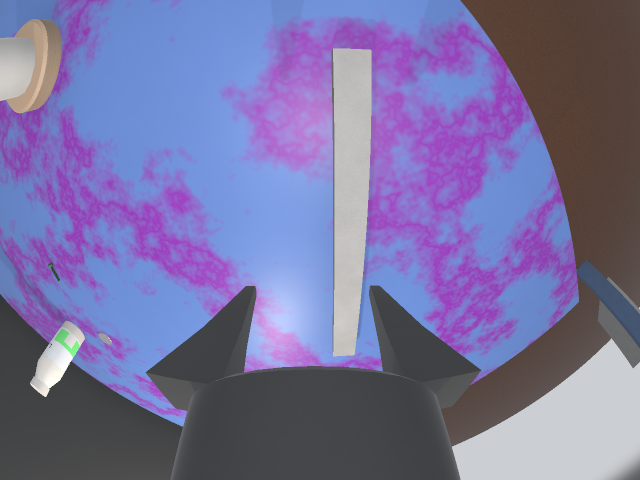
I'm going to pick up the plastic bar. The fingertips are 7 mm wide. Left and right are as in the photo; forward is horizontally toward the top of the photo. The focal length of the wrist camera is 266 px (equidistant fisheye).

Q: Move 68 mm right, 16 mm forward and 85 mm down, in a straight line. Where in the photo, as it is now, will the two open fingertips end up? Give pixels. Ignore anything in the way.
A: (360, 201) and (431, 203)

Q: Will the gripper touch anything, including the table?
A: Yes

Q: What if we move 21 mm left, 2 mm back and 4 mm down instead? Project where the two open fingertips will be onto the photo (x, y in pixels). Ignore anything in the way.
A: (222, 287) and (329, 289)

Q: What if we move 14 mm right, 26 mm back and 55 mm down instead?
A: (290, 268) and (370, 268)

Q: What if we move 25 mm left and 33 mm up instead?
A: (195, 333) and (326, 338)

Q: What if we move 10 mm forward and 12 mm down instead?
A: (257, 261) and (367, 261)
